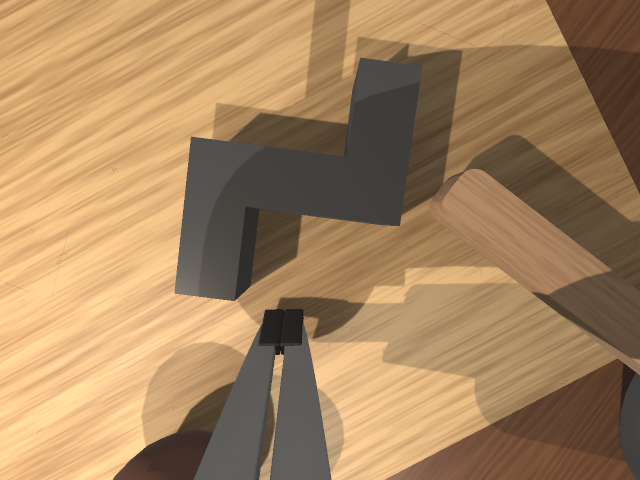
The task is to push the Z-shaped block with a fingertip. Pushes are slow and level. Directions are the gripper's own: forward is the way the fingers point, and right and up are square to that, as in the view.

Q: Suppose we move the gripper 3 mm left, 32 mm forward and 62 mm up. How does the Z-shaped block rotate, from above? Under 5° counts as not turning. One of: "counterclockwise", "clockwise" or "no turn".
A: clockwise
